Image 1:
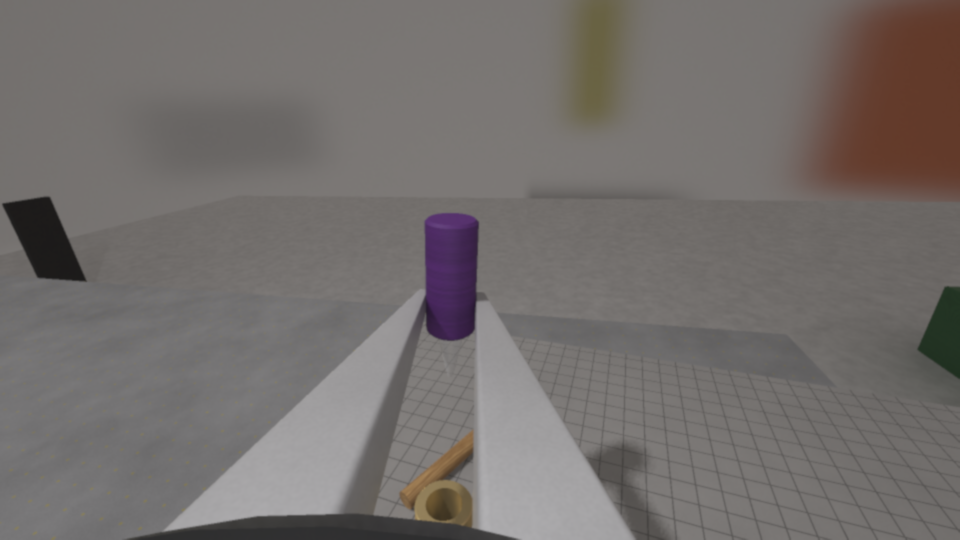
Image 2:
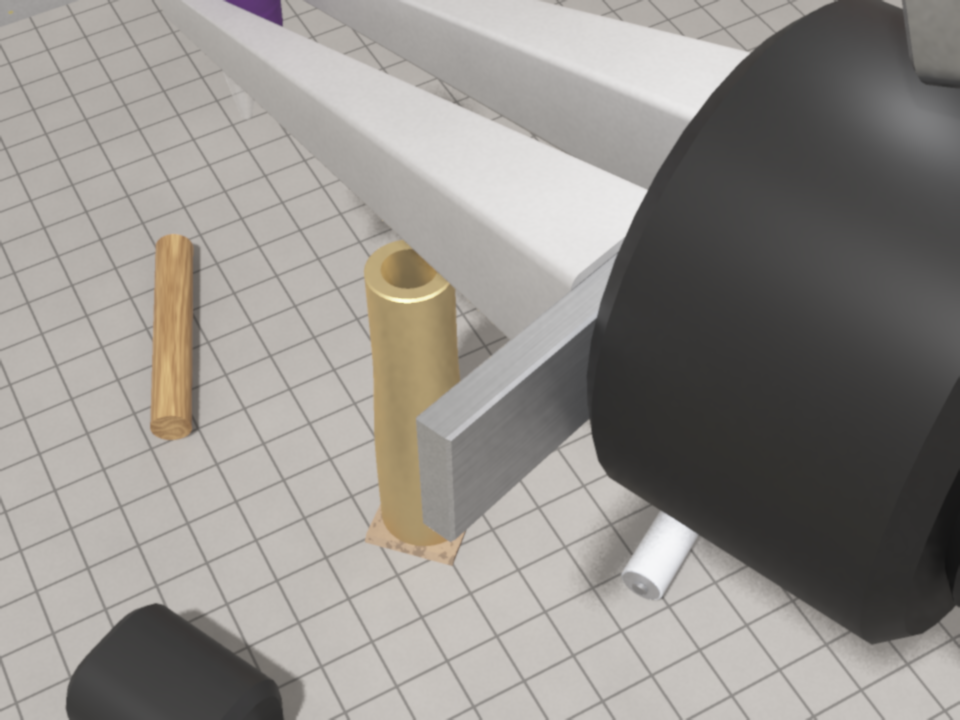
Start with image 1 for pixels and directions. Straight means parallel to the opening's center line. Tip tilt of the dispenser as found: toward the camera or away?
As found, the tip is tilted 2° away from the camera.
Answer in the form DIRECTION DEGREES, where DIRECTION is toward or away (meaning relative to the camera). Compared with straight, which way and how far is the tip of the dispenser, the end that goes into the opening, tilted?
away 2
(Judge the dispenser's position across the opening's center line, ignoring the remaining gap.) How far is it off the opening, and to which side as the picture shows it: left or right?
1.8 mm to the right
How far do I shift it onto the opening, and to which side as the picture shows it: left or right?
1.8 mm to the left
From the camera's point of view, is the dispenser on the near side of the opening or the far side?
The far side.
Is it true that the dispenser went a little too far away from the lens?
Yes
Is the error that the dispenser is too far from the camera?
Yes
